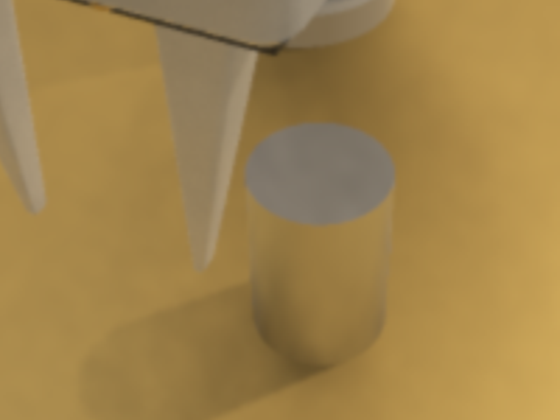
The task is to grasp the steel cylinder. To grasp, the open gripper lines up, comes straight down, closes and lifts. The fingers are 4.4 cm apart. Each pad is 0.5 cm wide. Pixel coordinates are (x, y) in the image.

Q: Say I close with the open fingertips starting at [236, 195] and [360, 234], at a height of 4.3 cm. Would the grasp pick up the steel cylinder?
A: No.
